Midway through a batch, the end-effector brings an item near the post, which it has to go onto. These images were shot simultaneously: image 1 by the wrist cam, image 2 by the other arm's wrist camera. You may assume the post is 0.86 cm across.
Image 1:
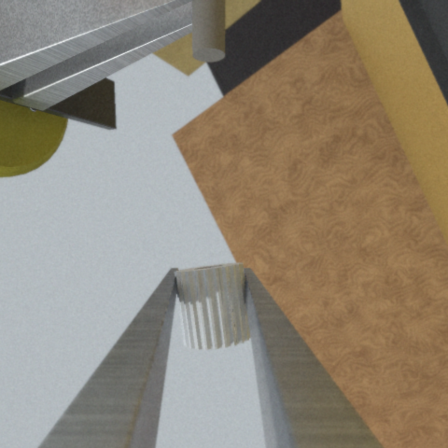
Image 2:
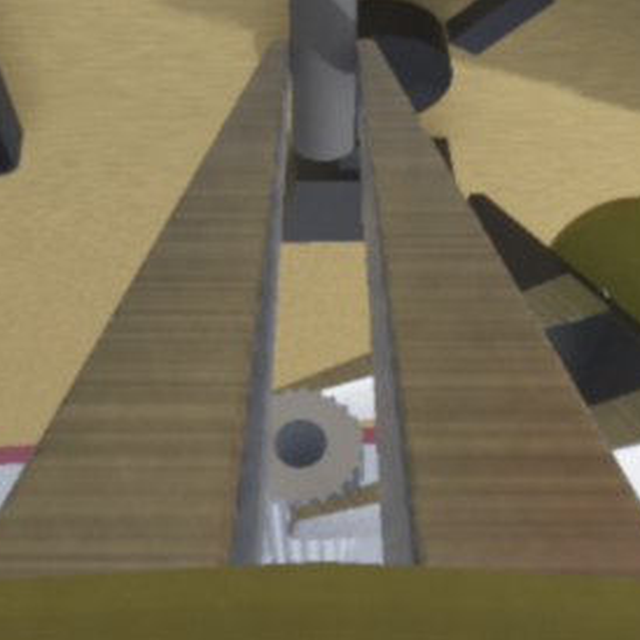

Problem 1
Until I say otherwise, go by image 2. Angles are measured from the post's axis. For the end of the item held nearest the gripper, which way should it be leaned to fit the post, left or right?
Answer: left
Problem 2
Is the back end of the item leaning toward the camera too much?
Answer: No
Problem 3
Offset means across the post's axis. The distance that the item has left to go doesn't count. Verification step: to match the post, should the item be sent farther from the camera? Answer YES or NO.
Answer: YES
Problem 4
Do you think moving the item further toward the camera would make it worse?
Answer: Yes
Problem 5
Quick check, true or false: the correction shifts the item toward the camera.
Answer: False
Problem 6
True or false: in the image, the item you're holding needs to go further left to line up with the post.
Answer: False
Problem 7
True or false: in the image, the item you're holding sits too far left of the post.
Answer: True
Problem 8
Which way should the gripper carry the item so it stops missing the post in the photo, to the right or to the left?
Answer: It should carry it to the right.
